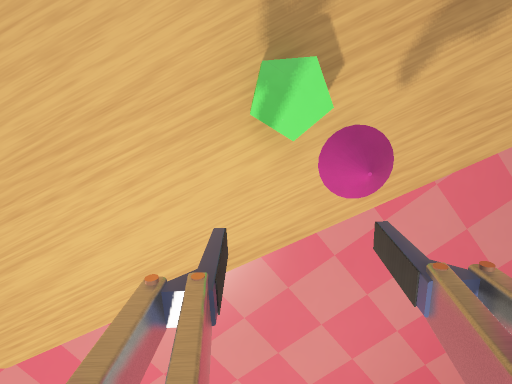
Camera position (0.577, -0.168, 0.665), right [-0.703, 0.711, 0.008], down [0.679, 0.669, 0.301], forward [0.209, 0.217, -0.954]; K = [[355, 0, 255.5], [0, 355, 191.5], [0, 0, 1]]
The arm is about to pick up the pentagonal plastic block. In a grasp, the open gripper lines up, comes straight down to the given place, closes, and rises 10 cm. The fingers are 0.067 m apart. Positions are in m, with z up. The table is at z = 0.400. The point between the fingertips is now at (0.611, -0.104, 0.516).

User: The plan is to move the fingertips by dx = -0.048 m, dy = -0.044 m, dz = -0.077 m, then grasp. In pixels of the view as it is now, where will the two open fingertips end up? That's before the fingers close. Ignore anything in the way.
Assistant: (236, 89) and (347, 84)

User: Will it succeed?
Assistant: Yes.

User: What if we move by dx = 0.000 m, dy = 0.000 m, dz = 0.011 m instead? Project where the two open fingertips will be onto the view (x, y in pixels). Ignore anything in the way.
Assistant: (225, 252) and (381, 245)

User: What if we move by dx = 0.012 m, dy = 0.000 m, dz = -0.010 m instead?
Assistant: (211, 249) and (348, 243)
